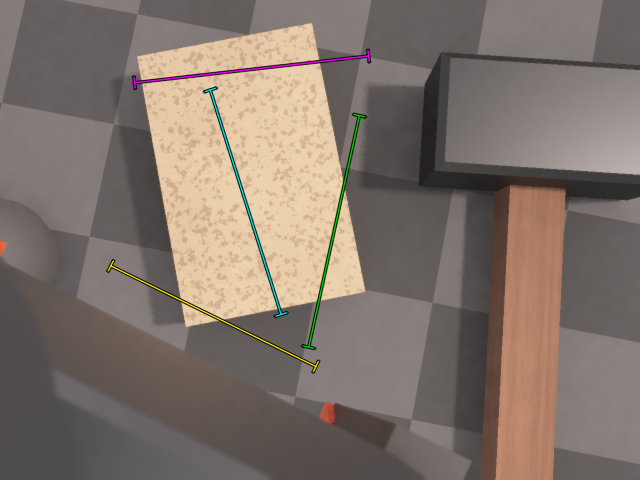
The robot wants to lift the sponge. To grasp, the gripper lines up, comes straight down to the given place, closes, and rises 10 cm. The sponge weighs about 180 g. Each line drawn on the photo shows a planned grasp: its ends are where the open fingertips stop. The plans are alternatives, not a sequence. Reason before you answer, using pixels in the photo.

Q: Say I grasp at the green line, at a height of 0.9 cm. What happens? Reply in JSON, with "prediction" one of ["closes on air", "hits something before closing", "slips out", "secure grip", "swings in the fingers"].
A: Open fingertips: [308, 347] and [359, 115]
Way in: clear.
The fingers overlap it by 2.1 cm from their tips.
They meet a corner or a slope.
That's too steep for friction to hold.
Answer: {"prediction": "slips out"}

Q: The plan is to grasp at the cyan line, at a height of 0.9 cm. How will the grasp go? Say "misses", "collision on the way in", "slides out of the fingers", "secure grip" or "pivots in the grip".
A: Open fingertips: [210, 89] and [281, 314]
Way in: a finger hits the sponge at [203, 68].
Answer: collision on the way in
